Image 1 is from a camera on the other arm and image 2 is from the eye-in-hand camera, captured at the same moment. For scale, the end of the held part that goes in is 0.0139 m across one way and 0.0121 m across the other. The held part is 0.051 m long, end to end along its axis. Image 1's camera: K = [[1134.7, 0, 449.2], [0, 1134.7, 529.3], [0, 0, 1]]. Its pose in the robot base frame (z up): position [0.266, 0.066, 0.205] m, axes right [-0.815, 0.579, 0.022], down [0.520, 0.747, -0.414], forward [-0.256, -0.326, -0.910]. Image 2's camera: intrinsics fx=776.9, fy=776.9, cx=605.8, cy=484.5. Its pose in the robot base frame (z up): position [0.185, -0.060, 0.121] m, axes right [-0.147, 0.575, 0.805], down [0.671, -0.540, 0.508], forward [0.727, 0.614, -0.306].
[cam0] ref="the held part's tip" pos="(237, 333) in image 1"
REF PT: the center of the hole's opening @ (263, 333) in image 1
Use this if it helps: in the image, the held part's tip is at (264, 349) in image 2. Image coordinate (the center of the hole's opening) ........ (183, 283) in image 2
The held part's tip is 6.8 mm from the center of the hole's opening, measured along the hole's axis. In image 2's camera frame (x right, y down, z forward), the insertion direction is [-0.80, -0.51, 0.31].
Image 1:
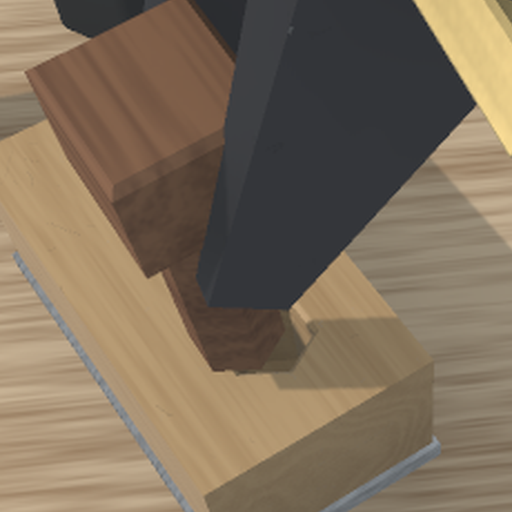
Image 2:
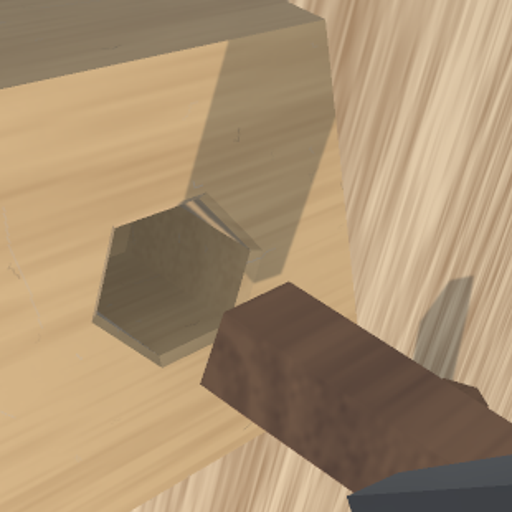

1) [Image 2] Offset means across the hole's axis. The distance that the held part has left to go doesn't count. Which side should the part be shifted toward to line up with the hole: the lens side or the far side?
the lens side

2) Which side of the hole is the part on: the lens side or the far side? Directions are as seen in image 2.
the far side

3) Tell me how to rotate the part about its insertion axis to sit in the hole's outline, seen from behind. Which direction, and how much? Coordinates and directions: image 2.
Counterclockwise, 2 degrees

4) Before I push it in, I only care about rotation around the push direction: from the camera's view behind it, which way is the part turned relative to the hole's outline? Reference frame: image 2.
Clockwise

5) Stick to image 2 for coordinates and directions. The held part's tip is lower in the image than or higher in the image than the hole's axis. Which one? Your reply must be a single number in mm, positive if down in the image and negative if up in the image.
0.9

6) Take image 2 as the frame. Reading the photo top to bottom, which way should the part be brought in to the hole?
Toward the top

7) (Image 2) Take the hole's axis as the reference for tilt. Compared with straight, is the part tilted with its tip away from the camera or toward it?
It's tilted with its tip toward the camera.
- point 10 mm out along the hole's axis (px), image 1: (254, 293)
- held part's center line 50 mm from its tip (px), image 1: (150, 91)
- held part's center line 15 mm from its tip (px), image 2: (386, 431)
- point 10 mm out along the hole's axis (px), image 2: (257, 333)
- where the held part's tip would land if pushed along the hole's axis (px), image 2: (217, 317)
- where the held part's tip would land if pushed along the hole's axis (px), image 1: (243, 359)

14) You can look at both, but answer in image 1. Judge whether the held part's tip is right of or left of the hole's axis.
left

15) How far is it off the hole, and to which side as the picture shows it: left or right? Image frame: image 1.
3.8 mm to the left
